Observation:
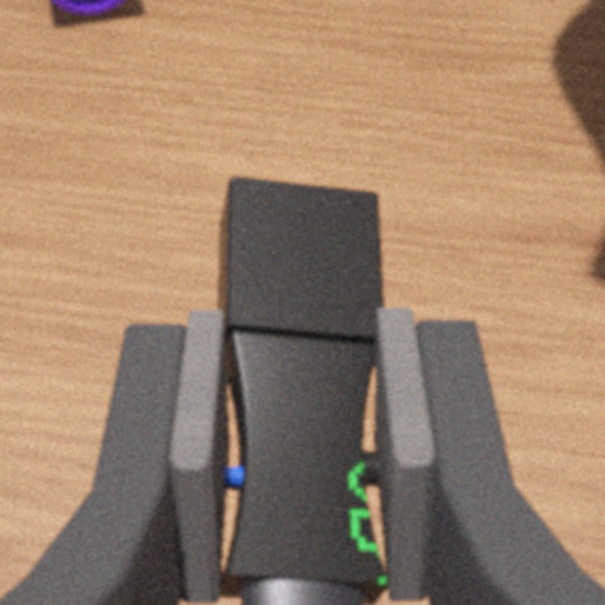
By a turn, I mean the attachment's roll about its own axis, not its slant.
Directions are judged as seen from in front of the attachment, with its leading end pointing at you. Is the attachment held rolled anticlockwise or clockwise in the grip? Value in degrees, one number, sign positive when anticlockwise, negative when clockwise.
11
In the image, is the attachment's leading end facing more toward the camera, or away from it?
Away
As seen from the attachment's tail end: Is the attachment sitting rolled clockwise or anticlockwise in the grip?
Clockwise
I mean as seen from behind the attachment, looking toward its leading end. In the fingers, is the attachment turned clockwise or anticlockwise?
Clockwise
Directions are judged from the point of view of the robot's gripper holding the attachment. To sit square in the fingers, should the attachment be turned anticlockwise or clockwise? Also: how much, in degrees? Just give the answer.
11 deg anticlockwise
